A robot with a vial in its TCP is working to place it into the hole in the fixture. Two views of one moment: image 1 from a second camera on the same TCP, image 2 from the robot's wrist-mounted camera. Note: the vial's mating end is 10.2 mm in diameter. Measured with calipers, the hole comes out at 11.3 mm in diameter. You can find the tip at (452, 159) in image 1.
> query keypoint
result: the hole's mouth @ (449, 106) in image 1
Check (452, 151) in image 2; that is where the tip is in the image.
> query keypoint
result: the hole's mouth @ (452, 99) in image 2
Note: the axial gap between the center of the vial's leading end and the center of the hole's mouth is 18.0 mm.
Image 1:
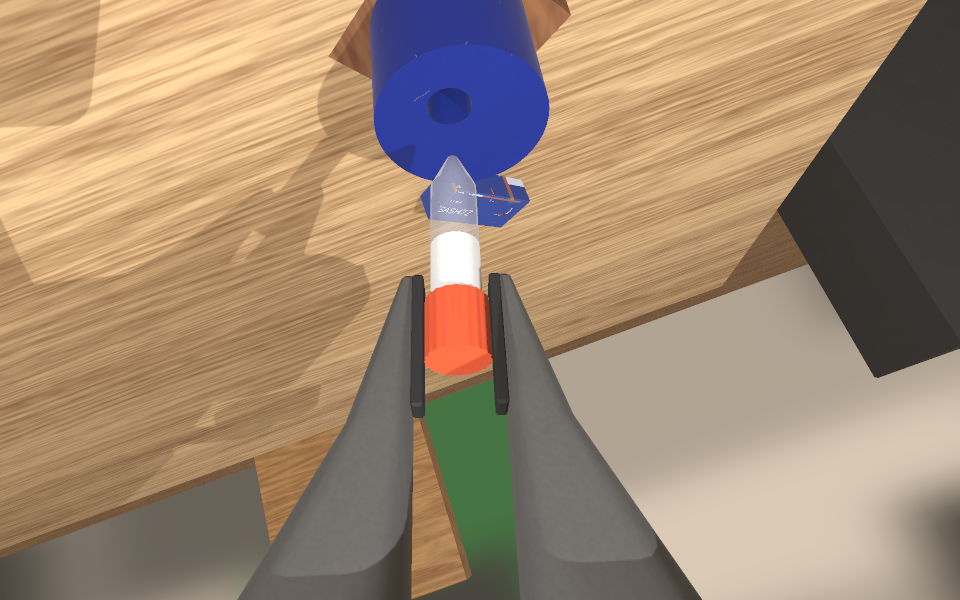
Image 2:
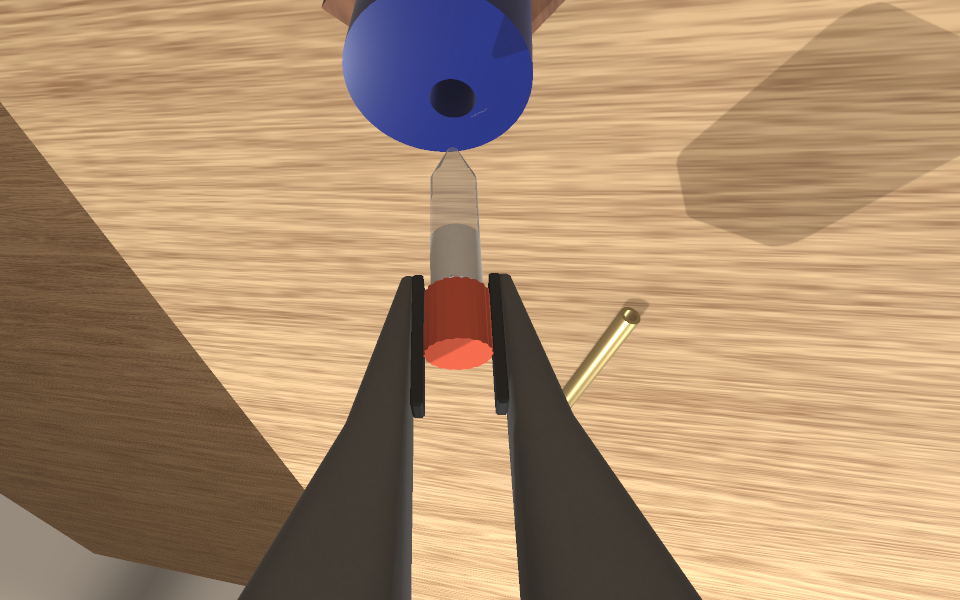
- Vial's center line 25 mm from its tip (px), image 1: (455, 245)
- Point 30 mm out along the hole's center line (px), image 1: (462, 199)
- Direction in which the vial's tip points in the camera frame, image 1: [-0.05, -0.85, 0.53]
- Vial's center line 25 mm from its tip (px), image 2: (455, 238)
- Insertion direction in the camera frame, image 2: [0.03, -0.84, 0.55]
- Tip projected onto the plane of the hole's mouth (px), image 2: (456, 100)
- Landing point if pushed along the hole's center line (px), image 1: (445, 106)

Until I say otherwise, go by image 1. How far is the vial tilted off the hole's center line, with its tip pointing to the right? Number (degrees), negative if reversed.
+4

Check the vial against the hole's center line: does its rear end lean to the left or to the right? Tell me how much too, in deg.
4° left

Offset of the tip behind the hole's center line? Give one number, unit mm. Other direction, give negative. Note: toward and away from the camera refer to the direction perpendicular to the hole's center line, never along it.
-0.4

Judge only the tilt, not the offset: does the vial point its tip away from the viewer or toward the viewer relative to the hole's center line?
Away

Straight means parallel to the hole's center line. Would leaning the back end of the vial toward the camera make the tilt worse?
Yes

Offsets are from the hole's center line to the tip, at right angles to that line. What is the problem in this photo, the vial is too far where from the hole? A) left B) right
A
